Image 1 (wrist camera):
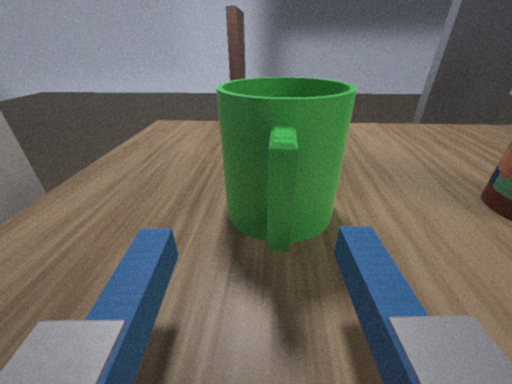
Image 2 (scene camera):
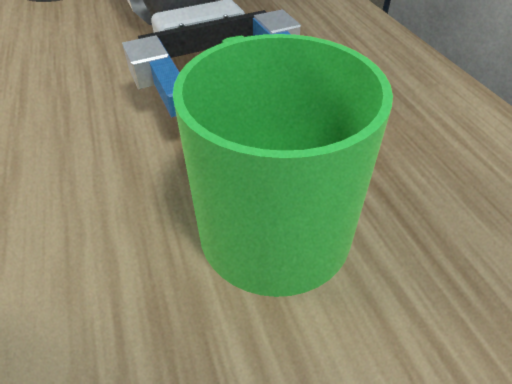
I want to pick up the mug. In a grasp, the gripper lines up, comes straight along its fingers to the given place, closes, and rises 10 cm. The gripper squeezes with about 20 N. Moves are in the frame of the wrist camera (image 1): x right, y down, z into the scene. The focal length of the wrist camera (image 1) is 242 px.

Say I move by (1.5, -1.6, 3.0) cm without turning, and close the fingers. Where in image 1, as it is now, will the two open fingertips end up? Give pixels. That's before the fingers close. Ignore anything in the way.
(219, 202) and (344, 200)

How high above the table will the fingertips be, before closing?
3.6 cm

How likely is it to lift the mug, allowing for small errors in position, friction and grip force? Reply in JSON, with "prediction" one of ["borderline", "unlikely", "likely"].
{"prediction": "likely"}

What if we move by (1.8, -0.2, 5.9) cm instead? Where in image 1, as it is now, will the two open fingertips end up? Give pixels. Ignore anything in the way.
(229, 220) and (333, 219)

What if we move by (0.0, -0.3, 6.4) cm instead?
(205, 218) and (306, 217)
